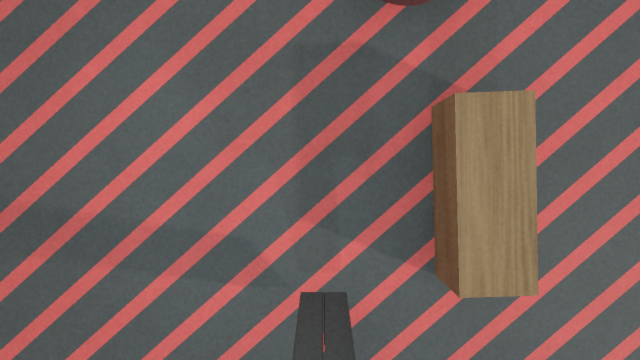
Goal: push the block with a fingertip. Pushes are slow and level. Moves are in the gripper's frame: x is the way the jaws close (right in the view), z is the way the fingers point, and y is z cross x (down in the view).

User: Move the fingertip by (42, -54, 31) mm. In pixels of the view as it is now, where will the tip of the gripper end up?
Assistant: (457, 108)

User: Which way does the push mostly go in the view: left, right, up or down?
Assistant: up

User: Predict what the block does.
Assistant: It slides, and turns clockwise by about 20° (seen from above).
